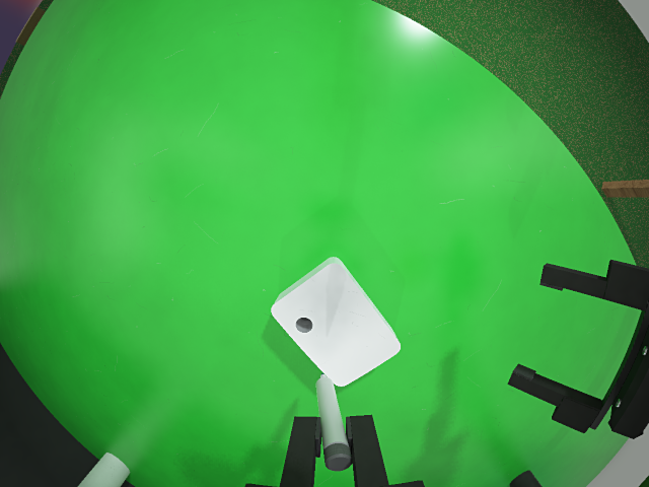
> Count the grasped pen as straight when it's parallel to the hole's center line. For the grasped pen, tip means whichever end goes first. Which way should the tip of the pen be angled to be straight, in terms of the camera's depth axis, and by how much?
Toward the camera, 9°
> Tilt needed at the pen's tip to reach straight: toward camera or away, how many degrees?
Toward, 9°
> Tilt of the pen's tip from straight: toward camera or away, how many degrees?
Away, 9°
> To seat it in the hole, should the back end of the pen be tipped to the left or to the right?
left
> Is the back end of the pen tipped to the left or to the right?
right
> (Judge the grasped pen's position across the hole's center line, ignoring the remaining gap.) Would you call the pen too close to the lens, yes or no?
No
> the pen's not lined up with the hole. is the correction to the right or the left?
to the left
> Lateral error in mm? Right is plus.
16 mm
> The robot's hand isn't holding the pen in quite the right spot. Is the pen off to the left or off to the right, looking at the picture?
It's off to the right.
